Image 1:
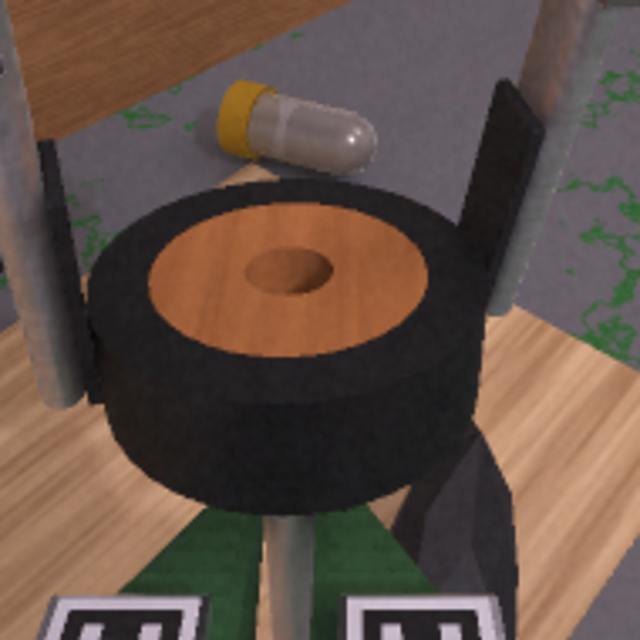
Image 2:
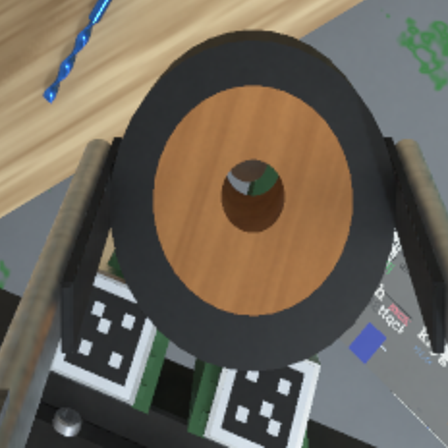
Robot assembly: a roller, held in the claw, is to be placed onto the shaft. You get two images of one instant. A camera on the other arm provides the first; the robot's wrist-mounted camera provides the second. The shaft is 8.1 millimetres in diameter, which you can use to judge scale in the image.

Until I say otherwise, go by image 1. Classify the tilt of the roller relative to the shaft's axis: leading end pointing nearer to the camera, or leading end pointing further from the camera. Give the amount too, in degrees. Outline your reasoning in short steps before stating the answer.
Leading end at (293, 378)
10 mm back along its center line: (290, 315)
If it were straight, that would be at (290, 315)
The difference has a component of 0.0 px nearer to the camera
At about 4.76 px/mm, that's 0.0 / 4.76 = 0.0 mm
Its rear end leans asin(0.0 / 10) = 0° that way
Answer: 0°
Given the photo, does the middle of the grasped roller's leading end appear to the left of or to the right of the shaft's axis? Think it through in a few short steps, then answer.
Leading end at (293, 378), shaft at (287, 408)
Gap along the axis ≈ 4.5 mm
Pushed straight on, it lands at (294, 404)
Its miss has a component of 7.0 px to the right
Scale that way ≈ 7.61 px/mm
Offset = 7.0 / 7.61 = 0.9 mm
Answer: right
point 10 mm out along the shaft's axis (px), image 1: (284, 347)
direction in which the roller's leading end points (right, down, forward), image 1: [0.00, 0.84, 0.54]
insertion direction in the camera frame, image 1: [0.00, 0.84, 0.54]
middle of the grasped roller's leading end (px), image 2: (252, 163)
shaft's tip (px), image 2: (247, 158)
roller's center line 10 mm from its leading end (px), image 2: (252, 181)
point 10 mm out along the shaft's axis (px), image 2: (247, 175)
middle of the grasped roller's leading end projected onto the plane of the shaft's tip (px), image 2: (252, 156)
